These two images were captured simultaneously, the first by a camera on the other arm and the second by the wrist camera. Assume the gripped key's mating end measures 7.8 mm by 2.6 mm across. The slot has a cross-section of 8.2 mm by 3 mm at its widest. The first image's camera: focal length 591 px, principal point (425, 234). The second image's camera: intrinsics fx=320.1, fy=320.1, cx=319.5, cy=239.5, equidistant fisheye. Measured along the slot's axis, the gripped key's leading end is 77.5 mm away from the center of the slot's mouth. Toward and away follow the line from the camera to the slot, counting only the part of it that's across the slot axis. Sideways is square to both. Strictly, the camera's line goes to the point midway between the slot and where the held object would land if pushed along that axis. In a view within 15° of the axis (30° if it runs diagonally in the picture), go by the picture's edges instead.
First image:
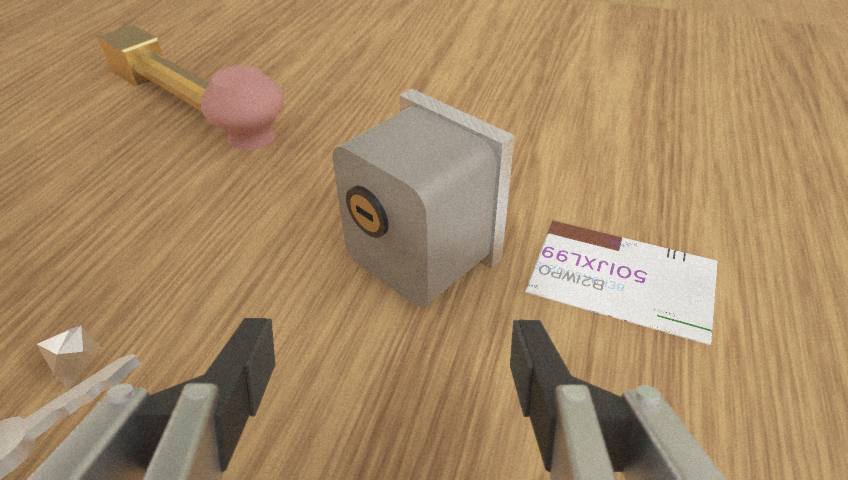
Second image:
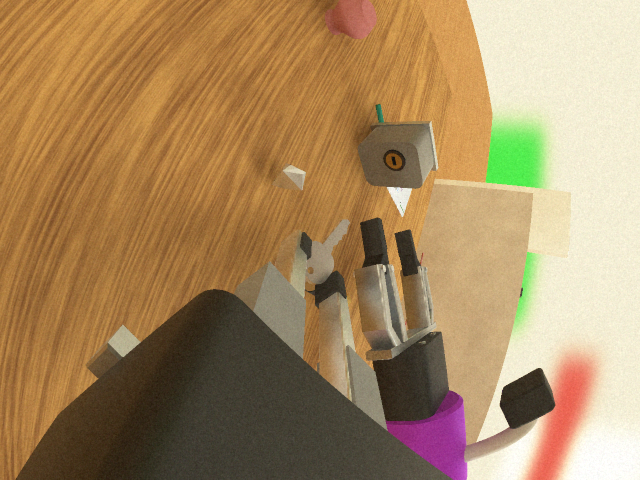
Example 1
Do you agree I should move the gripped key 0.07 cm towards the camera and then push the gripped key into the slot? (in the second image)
Not yet. That move goes the wrong way. Turn the gripped key 25 deg clockwise, as seen from its rear end. Move the gripped key 0.07 cm away from the camera. Then slide it straight in.
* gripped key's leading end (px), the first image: (137, 358)
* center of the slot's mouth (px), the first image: (364, 213)
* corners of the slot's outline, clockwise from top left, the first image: (355, 204), (373, 215), (373, 222), (356, 211)
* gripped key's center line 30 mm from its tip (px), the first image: (12, 440)
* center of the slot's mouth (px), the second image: (393, 161)
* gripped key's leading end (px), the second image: (347, 221)
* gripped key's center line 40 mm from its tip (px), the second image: (312, 266)
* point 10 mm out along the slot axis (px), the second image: (389, 167)
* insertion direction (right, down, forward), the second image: [0.52, -0.65, 0.55]
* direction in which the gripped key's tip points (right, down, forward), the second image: [0.53, -0.64, 0.55]
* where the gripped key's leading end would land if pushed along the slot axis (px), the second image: (394, 160)
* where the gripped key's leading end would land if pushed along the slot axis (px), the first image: (363, 211)

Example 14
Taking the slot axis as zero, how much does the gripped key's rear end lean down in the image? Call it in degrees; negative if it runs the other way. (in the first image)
0

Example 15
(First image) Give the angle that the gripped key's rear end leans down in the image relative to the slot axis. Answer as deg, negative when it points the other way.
0
